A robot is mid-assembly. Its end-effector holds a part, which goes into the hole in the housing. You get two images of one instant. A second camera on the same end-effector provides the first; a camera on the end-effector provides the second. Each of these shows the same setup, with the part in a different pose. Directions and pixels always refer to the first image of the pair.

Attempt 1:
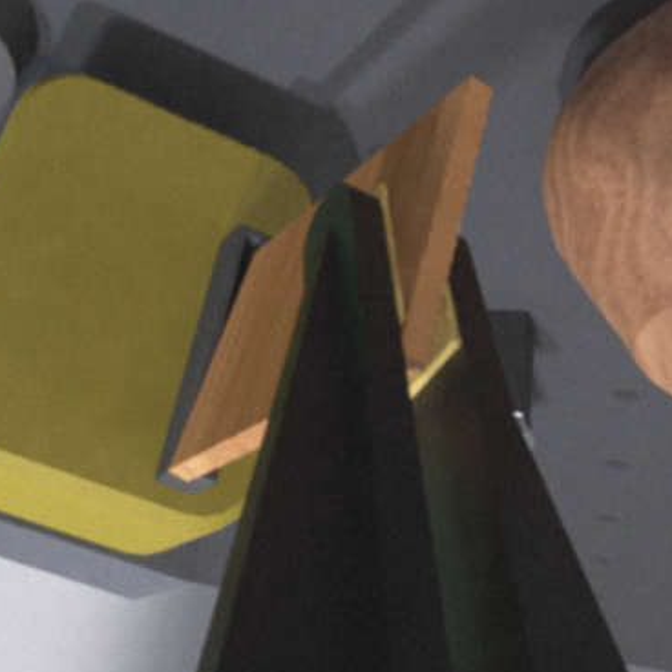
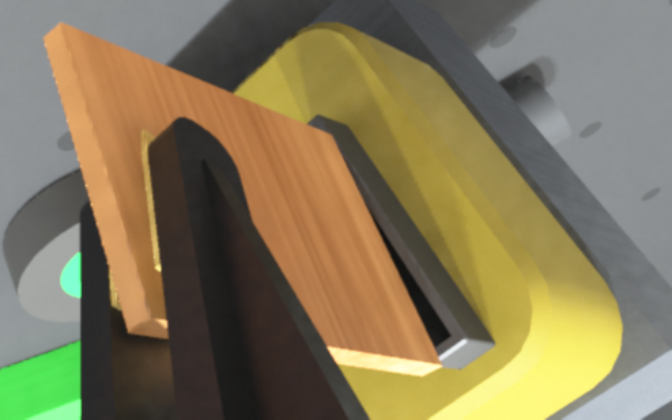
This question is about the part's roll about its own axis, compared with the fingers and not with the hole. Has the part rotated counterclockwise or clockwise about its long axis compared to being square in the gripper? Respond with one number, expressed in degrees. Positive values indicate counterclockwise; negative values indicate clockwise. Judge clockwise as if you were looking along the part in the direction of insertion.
-7

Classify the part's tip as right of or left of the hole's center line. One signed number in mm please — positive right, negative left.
-1

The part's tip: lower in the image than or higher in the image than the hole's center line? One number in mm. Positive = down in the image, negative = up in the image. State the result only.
3

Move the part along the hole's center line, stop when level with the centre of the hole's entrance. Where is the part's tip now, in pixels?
x=222, y=359

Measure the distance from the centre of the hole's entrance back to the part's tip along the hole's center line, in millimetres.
1

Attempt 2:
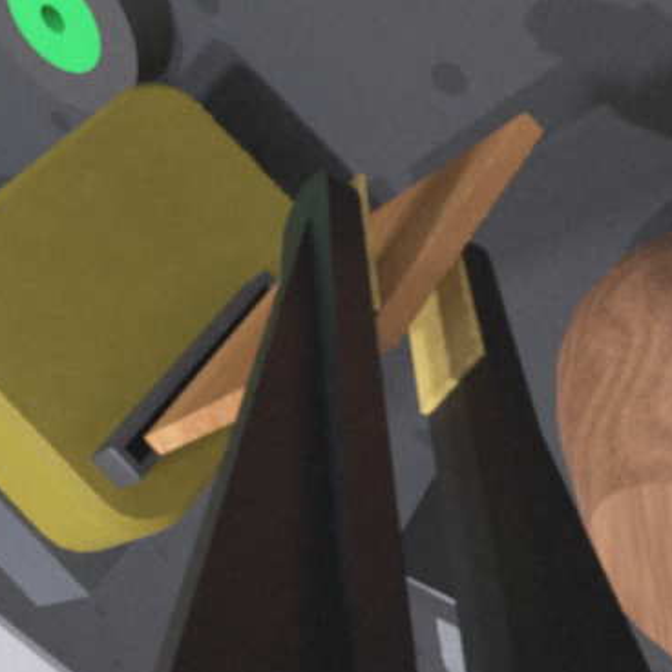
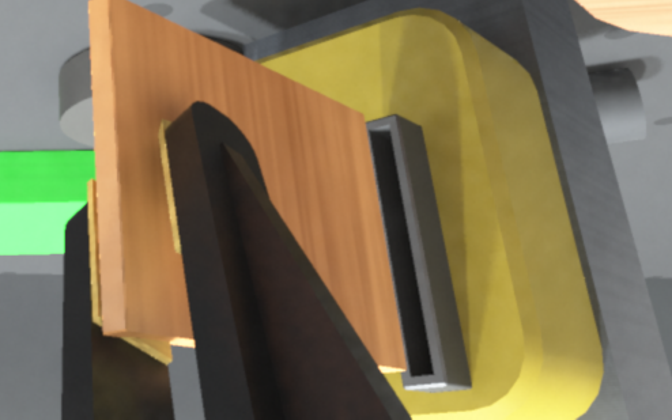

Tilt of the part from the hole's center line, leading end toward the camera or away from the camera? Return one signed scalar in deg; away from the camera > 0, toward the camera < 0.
0

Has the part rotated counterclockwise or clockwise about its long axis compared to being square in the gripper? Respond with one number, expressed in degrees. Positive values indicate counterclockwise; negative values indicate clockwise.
-25

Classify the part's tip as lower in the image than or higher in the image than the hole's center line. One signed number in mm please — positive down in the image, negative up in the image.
0

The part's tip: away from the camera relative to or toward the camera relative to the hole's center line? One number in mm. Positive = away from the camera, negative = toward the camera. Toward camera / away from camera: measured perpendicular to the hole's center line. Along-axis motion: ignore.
0

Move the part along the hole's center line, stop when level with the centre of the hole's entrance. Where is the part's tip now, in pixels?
x=209, y=366

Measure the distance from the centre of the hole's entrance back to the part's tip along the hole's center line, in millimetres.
8

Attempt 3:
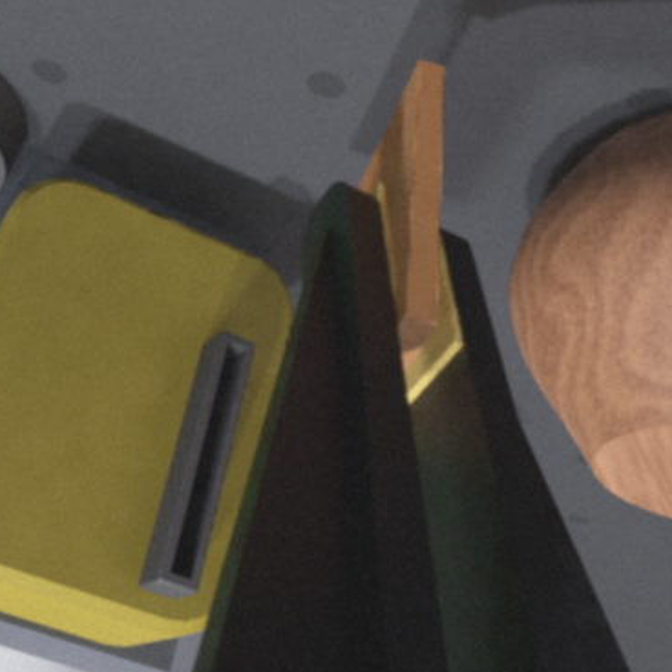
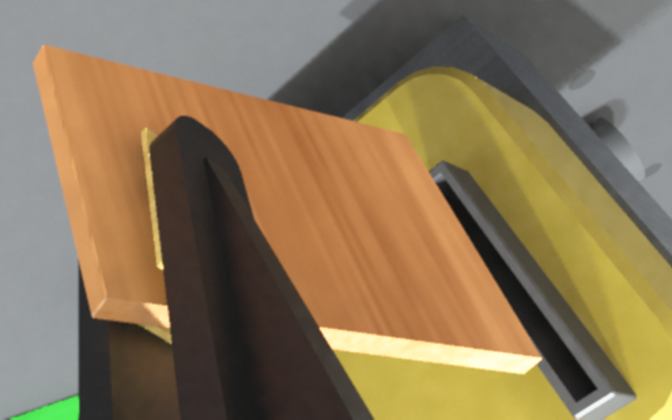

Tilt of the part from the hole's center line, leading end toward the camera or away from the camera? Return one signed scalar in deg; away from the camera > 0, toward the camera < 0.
4

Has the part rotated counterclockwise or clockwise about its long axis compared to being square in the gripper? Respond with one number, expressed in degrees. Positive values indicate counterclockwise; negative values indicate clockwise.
-1

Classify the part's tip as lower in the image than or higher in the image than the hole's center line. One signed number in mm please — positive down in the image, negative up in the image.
3

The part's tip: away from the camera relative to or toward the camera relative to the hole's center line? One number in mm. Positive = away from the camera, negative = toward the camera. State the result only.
3

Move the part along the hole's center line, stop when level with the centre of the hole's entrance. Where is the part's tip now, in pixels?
x=231, y=459

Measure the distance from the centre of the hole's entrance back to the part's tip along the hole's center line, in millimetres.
21

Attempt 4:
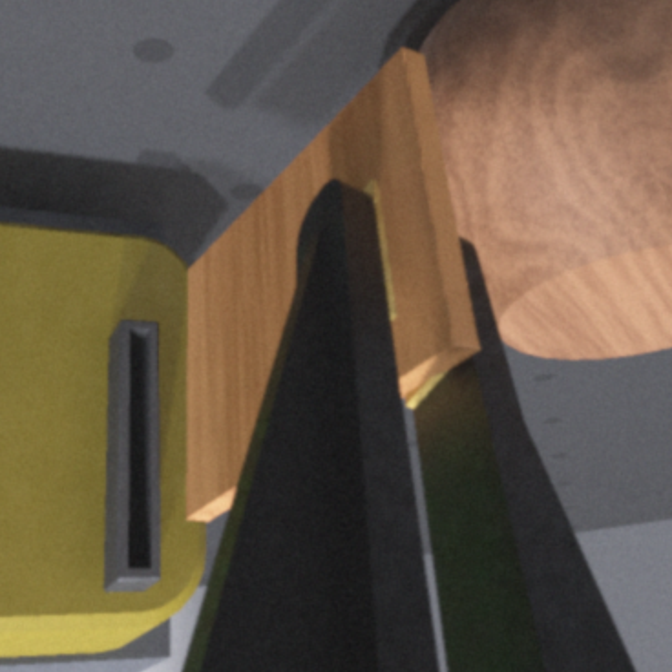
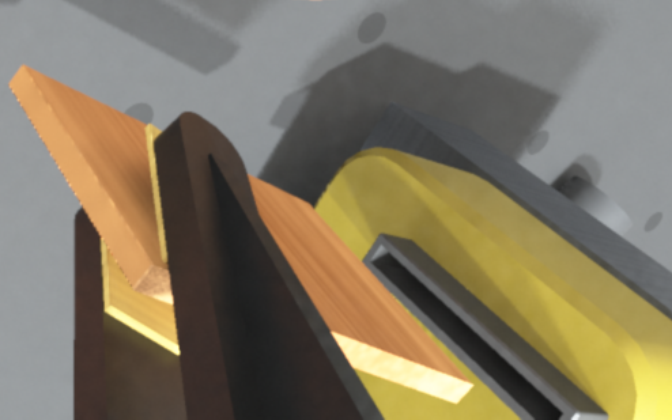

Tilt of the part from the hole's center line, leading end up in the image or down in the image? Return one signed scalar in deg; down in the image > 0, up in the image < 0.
3

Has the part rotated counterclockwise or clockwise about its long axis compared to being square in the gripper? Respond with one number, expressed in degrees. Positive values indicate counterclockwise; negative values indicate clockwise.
13

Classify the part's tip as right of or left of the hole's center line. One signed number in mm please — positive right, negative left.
3

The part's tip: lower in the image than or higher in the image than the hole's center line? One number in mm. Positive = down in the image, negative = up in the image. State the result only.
-2

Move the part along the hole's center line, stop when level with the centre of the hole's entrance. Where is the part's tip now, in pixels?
x=157, y=430

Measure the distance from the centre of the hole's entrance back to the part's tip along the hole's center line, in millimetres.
22

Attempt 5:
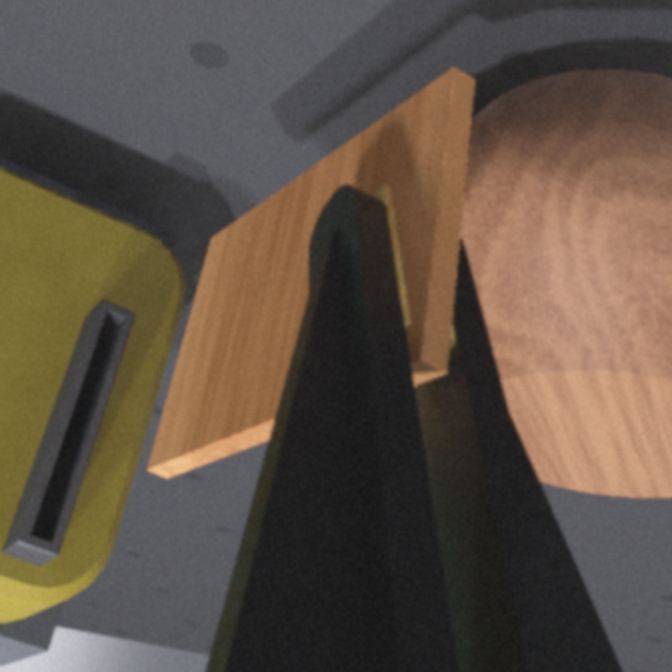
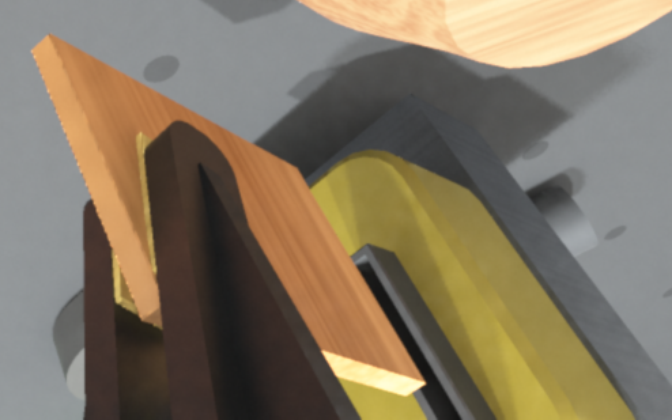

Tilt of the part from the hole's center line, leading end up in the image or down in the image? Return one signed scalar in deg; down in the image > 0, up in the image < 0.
-2

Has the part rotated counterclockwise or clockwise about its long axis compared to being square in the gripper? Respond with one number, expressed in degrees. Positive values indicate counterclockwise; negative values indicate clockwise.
0

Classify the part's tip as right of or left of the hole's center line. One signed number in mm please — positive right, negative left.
9

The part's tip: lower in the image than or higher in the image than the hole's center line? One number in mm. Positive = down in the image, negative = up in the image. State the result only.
-5

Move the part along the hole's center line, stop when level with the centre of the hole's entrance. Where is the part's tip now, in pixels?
x=134, y=394

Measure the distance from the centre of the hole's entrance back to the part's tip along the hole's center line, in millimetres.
25
